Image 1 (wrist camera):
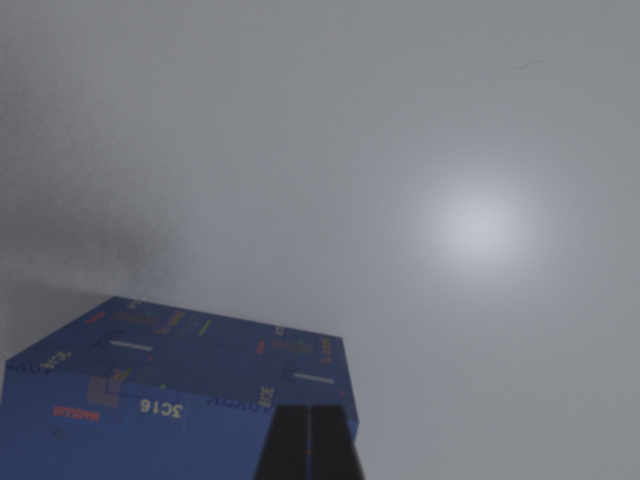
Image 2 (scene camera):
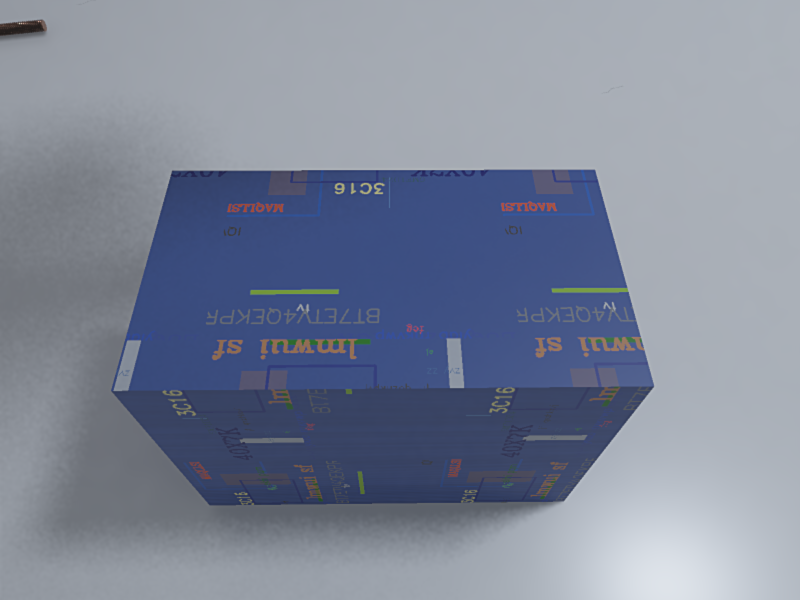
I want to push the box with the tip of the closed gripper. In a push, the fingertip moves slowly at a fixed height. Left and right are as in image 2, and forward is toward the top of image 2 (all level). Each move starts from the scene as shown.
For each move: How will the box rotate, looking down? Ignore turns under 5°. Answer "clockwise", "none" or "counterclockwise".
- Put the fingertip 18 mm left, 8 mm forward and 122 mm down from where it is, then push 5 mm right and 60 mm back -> clockwise
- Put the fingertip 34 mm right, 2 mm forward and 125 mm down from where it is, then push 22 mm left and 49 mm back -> clockwise
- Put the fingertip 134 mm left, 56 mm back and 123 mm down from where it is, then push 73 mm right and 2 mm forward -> none
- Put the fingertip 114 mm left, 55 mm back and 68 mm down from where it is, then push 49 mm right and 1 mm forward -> none
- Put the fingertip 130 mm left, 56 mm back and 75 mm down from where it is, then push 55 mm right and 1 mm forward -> none
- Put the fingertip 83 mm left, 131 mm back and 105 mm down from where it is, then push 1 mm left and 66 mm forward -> clockwise
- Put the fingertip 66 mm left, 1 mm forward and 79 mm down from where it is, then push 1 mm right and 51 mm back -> counterclockwise
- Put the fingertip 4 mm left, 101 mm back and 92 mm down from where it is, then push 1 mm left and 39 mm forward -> counterclockwise
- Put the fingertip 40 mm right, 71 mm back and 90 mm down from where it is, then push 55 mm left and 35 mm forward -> counterclockwise
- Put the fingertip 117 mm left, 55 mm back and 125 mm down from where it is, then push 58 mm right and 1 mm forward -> none
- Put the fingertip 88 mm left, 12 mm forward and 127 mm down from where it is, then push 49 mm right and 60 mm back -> counterclockwise
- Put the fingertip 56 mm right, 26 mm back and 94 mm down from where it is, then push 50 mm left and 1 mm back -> counterclockwise
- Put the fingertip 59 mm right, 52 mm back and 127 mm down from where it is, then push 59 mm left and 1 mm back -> none
